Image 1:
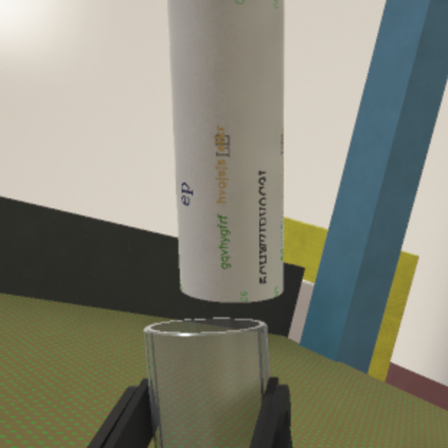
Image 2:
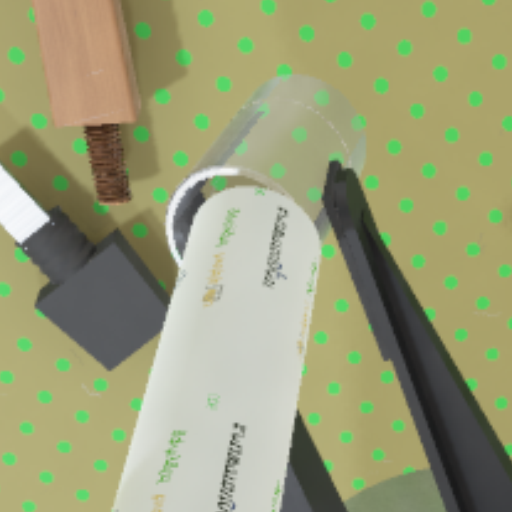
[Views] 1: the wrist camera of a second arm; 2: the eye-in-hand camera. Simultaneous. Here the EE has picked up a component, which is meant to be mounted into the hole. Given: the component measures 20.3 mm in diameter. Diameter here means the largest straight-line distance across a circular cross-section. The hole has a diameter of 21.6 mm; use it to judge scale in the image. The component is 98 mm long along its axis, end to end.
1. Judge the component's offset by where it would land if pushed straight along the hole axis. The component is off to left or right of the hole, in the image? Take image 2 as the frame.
Right
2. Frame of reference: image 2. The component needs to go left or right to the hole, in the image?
Left
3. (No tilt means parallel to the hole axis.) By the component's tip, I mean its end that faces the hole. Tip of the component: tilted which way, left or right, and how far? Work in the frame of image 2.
6° to the left
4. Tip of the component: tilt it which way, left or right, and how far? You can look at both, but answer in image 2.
6° to the right
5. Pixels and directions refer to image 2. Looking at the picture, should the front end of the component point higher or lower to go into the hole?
lower
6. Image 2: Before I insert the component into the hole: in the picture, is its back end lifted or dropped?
Dropped
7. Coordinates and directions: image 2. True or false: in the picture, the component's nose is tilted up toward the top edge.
True
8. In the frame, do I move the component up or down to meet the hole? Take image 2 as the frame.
down
